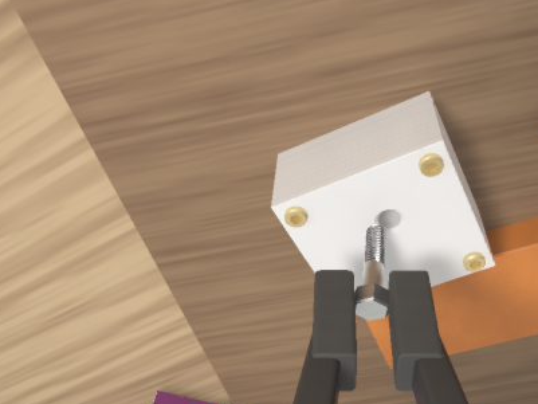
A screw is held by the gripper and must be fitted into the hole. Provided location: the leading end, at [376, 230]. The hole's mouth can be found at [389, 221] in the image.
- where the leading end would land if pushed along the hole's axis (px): [375, 226]
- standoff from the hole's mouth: 2.0 mm
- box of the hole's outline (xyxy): [377, 211, 401, 230]
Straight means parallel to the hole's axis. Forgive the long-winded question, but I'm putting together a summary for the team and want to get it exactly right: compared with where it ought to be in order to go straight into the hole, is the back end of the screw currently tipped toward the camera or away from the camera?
Away
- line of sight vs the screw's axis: 47.6°
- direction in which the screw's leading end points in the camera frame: [0.09, -0.73, 0.68]
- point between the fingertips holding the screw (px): [370, 287]
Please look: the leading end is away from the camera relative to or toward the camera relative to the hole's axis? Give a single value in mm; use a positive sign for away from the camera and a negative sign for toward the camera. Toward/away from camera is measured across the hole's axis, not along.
1.4
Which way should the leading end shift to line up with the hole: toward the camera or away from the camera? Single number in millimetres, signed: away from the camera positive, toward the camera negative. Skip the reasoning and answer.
-1.4
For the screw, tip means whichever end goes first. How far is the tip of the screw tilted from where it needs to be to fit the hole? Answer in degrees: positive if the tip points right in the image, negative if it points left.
+6.5°
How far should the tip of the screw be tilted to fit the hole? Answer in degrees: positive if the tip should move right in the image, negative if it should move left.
-6.5°
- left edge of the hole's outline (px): [377, 222]
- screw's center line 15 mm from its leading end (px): [373, 269]
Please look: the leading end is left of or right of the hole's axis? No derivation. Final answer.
left
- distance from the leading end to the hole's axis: 4.6 mm
